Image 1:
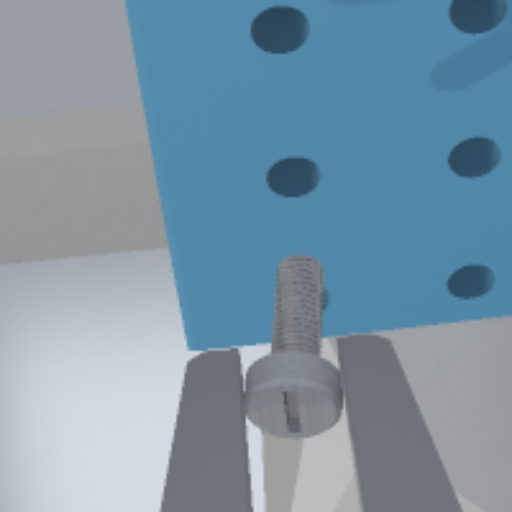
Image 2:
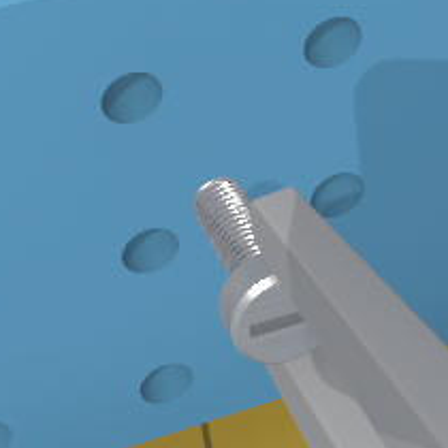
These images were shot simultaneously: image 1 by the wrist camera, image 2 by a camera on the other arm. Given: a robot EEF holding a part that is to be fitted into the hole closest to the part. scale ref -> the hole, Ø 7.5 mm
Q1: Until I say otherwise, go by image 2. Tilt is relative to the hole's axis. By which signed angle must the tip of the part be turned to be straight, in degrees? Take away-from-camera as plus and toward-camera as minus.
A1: -8°
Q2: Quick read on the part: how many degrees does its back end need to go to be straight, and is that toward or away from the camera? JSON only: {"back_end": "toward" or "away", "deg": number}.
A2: {"back_end": "away", "deg": 8}
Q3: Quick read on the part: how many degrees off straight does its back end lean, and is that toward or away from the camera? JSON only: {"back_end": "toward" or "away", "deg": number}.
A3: {"back_end": "toward", "deg": 8}
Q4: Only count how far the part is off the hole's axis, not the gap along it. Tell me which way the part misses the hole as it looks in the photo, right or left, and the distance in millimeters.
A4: Right, 3.3 millimeters
